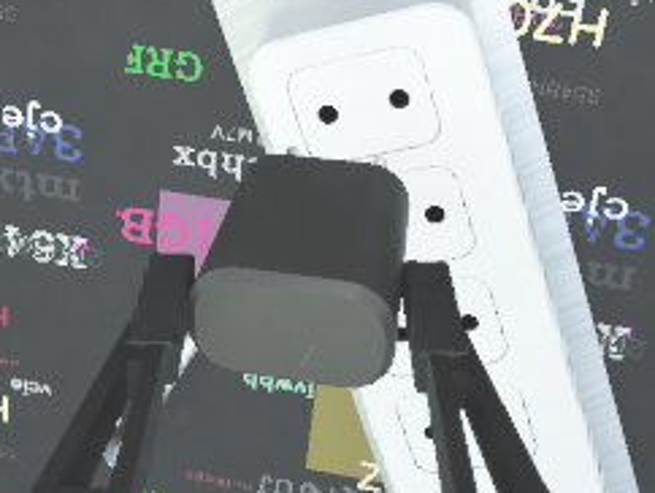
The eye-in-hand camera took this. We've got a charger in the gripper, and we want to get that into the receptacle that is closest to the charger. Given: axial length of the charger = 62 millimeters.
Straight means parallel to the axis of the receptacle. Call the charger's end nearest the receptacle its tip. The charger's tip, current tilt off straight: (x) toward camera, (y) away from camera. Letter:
y
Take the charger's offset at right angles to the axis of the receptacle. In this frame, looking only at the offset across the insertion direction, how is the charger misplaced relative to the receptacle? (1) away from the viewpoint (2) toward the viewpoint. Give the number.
2
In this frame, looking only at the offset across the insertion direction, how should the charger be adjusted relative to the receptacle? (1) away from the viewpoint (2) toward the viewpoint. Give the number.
1
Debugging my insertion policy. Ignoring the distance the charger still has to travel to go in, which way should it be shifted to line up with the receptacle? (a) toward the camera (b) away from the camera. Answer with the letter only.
b
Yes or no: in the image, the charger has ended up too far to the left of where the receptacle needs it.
Yes
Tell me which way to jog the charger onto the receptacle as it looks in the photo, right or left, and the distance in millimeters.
Right, 5 millimeters
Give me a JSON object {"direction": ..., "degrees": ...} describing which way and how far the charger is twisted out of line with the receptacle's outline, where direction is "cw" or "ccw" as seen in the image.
{"direction": "cw", "degrees": 18.4}
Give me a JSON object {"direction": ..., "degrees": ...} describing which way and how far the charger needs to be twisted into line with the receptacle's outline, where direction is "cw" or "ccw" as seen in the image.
{"direction": "ccw", "degrees": 18.4}
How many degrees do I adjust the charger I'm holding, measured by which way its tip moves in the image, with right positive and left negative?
-3.1°
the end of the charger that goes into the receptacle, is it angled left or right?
right
